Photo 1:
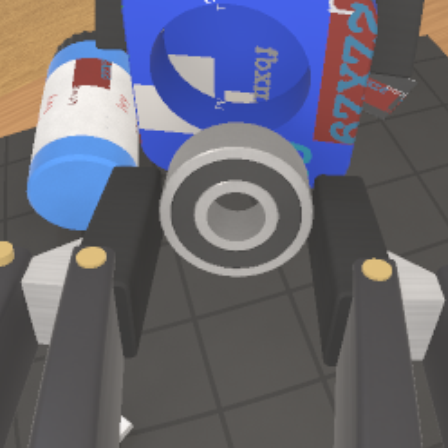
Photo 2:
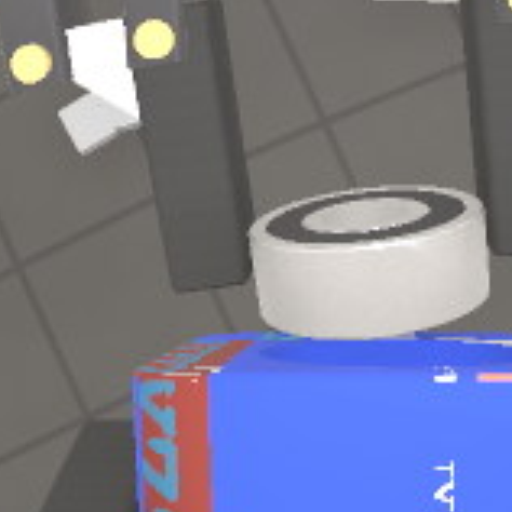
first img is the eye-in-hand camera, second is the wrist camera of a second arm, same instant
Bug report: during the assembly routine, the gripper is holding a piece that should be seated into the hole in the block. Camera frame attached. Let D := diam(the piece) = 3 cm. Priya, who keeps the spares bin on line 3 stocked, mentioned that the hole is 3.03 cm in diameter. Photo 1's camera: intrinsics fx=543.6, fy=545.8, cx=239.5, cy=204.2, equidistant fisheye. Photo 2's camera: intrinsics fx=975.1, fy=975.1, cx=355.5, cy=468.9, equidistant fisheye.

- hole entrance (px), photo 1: (228, 75)
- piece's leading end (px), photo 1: (237, 188)
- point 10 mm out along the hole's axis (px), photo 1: (220, 109)
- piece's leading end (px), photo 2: (374, 295)
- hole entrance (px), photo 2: (400, 351)
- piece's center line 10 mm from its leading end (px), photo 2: (366, 222)
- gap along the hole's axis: 5.0 mm
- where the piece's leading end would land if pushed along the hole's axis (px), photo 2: (374, 332)
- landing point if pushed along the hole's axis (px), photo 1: (240, 171)
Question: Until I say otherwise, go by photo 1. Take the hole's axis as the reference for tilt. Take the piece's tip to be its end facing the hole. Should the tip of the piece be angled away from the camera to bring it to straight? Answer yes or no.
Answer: no
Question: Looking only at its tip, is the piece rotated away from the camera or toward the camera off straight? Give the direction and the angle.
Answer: Away from the camera, 18°
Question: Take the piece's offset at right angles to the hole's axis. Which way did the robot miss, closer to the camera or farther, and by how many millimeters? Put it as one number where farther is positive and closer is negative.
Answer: +24.3 mm
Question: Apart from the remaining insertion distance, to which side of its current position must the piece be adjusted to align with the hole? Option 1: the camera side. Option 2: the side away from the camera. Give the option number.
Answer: 1
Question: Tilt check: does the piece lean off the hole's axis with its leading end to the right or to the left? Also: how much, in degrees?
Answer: left, 4°
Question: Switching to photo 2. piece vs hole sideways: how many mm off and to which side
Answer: 3.0 mm, left
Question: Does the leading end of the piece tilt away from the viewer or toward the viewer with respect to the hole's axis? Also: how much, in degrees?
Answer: away, 17°
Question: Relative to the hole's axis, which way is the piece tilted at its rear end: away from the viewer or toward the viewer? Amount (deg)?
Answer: toward, 17°
